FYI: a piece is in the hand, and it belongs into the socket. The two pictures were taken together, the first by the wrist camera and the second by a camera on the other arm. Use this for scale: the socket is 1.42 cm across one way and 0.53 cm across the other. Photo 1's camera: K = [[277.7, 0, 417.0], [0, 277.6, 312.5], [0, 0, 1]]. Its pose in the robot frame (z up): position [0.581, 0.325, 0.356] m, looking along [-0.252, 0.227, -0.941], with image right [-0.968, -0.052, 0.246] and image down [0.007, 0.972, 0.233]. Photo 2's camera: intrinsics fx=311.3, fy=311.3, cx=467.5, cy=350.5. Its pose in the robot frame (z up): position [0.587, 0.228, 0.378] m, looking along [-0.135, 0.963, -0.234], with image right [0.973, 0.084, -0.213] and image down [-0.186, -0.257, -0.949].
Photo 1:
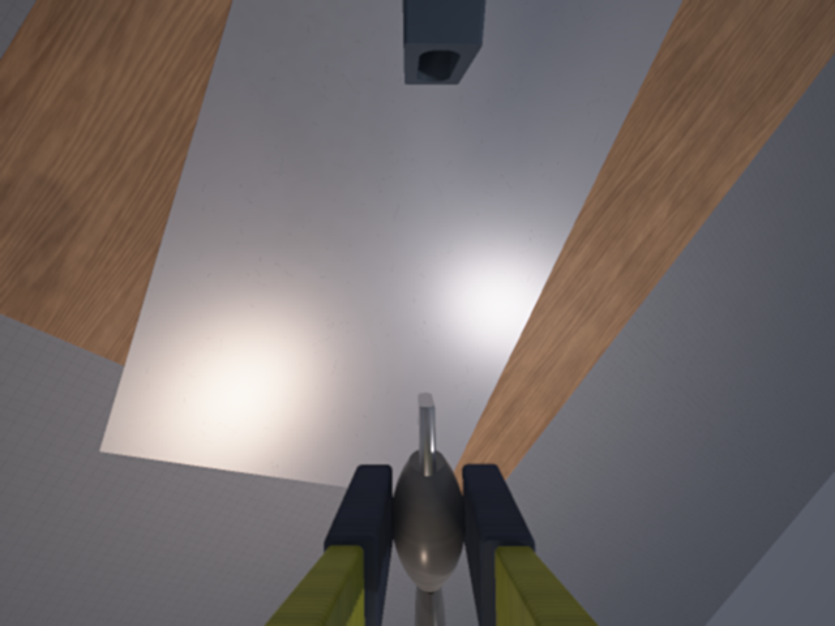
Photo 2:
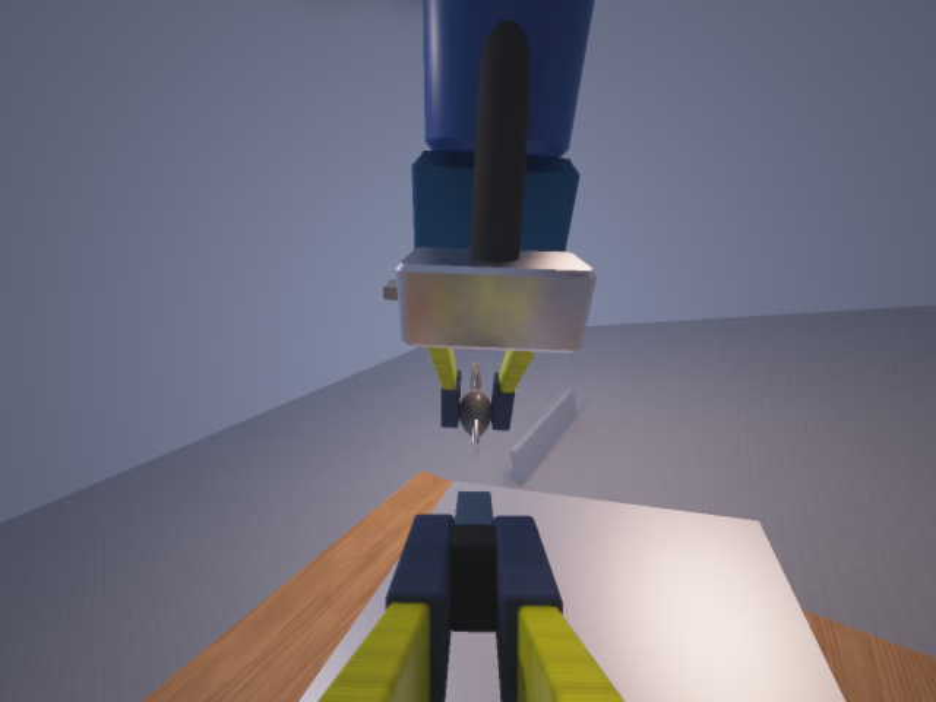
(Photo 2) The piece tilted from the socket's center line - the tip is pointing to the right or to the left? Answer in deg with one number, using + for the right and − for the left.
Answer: 0

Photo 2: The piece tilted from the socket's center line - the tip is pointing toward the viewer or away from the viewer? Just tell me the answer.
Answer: away

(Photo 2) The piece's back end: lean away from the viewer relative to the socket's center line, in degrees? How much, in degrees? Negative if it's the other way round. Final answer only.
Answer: -28

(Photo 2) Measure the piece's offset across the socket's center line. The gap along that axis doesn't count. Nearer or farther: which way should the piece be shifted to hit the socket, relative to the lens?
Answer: Nearer

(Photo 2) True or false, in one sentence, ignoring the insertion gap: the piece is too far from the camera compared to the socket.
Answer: True, it is too far from the camera.
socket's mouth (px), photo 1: (436, 68)
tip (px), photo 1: (425, 399)
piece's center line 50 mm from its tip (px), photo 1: (429, 593)
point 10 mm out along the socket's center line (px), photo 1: (434, 148)
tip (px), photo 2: (475, 451)
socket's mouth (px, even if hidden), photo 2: (474, 523)
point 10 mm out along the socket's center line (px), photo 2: (474, 505)
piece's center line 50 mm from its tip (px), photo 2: (475, 391)
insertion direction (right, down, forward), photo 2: [-0.02, 0.01, -1.00]
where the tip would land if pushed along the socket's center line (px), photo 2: (475, 528)
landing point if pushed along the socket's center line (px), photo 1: (432, 71)

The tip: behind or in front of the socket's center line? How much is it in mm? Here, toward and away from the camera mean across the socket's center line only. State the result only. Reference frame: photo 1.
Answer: behind, 1.5 mm

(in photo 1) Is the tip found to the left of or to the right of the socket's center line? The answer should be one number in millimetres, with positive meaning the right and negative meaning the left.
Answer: -0.6

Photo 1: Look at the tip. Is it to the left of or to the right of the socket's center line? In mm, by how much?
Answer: left, 0.6 mm
